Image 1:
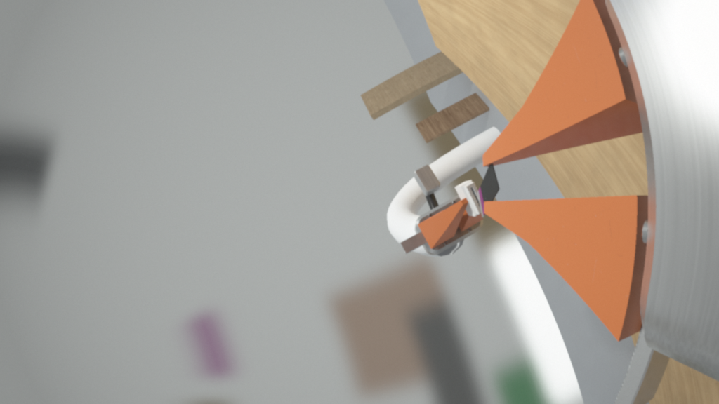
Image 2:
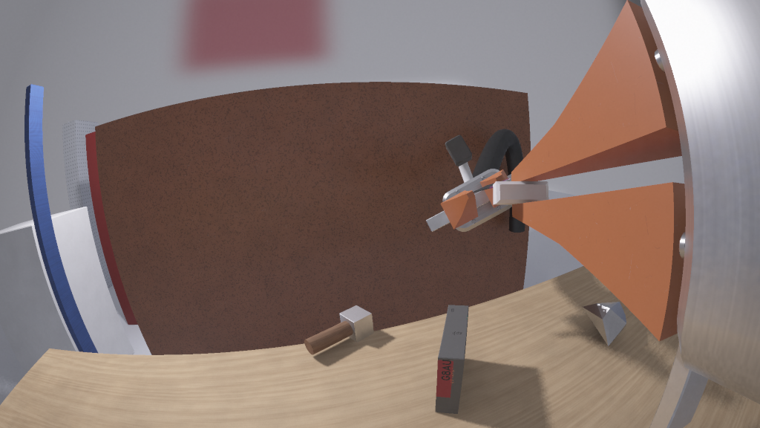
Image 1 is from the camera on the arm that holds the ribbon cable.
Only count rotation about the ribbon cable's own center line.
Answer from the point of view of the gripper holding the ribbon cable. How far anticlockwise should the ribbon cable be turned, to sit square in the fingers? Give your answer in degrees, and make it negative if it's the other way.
-6
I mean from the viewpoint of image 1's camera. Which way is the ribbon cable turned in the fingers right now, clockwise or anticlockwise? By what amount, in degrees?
anticlockwise, 6°
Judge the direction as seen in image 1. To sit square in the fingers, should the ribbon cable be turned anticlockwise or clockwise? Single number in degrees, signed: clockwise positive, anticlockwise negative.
6
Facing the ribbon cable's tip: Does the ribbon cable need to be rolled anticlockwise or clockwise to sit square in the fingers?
anticlockwise
